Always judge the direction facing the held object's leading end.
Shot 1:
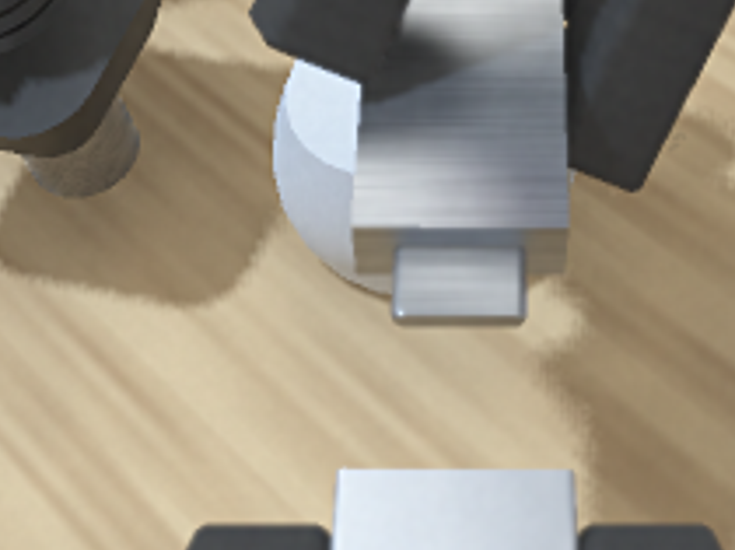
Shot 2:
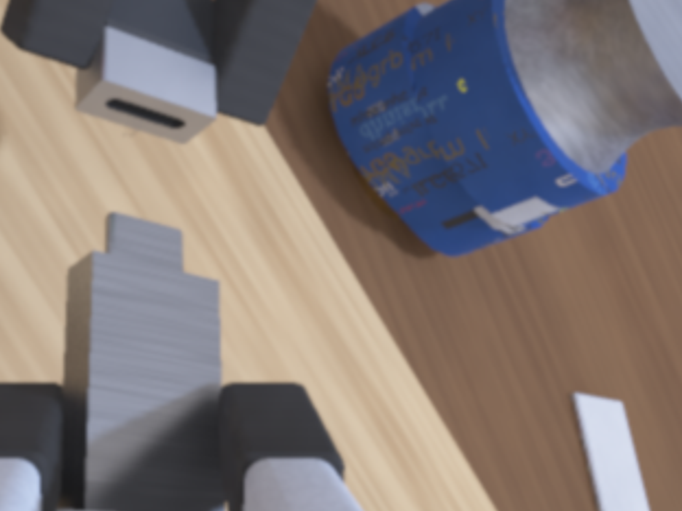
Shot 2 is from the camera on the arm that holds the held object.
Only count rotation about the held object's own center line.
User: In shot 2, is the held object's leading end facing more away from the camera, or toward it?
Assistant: Away
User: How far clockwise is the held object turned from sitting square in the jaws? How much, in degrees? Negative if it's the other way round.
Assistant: -31
